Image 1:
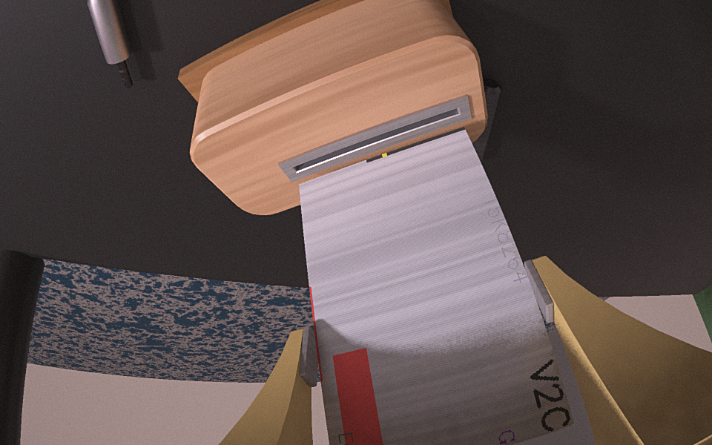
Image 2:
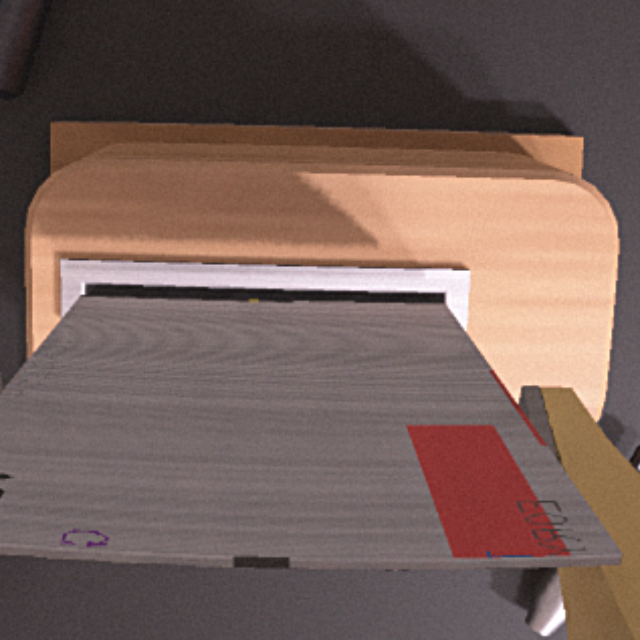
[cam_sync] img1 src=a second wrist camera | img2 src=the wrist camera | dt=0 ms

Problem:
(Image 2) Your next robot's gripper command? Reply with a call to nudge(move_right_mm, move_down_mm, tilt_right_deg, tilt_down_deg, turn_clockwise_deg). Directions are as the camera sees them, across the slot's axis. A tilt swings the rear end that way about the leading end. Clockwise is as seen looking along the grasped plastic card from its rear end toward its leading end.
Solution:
nudge(0.1, 0.5, 0, 0, 0)
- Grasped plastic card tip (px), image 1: (379, 155)
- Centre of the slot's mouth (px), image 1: (375, 140)
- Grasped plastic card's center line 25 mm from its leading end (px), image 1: (397, 223)
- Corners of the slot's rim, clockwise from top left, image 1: (293, 167), (458, 108), (459, 114), (296, 172)
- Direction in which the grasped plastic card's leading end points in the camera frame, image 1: [-0.15, -0.83, 0.55]
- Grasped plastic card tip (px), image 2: (263, 302)
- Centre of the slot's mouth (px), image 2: (264, 297)
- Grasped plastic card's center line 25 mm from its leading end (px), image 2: (262, 346)
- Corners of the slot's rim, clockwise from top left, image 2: (84, 283), (445, 293), (444, 309), (84, 299)
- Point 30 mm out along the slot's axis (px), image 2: (262, 347)
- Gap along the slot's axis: 6.4 mm
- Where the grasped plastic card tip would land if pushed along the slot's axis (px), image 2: (264, 293)
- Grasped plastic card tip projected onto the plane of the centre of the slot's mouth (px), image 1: (375, 141)
